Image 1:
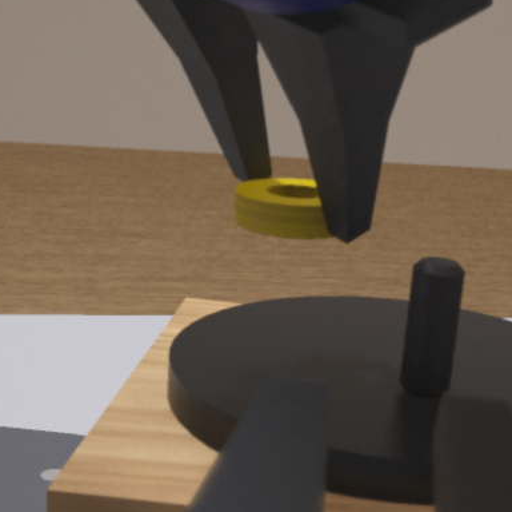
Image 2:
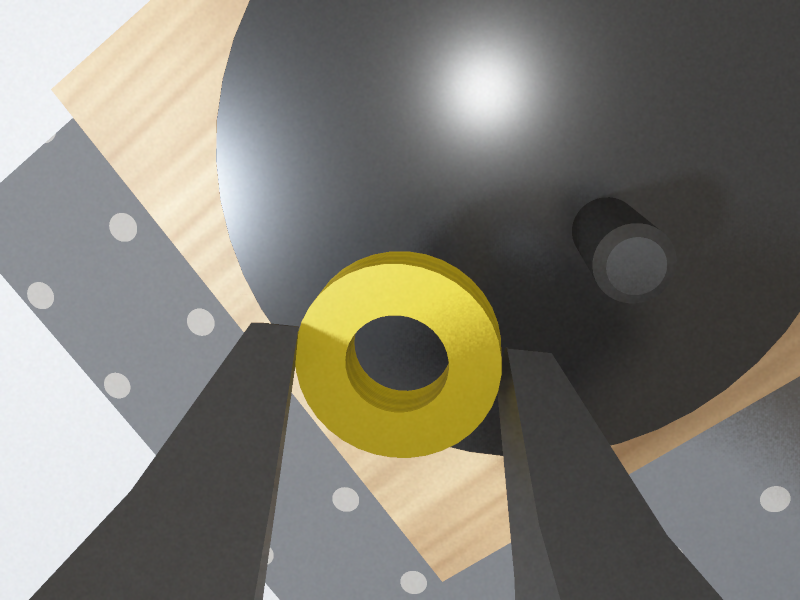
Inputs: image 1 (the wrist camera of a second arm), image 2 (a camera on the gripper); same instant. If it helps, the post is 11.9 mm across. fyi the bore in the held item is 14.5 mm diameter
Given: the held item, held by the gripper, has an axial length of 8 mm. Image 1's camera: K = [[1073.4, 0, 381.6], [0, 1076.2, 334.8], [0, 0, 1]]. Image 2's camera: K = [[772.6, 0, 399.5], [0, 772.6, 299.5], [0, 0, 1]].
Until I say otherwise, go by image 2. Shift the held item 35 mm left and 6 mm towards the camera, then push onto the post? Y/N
No. That move goes the wrong way. Move the held item 35 mm right and 6 mm towards the camera. Then push it straight on.
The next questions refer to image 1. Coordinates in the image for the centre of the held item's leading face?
x=295, y=223
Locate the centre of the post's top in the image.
x=440, y=261
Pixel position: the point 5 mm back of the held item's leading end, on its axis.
x=297, y=202
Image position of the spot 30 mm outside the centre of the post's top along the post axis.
x=456, y=127
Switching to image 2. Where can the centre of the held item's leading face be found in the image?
x=402, y=345
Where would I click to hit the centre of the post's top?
x=636, y=266
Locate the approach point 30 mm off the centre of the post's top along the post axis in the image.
x=689, y=328
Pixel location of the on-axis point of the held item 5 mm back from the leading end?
x=398, y=358
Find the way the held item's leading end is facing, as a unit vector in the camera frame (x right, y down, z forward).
[0.12, -0.29, 0.95]
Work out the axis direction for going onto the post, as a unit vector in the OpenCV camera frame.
[0.11, -0.26, 0.96]
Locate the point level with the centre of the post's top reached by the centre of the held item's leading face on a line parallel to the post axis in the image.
x=404, y=339
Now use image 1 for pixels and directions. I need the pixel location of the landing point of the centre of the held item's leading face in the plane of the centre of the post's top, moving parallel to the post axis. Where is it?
x=294, y=235
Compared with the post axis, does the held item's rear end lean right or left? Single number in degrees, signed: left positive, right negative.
2
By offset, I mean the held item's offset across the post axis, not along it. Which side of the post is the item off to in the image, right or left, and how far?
Left, 34 mm
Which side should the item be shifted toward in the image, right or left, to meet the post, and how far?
Right, 34 mm
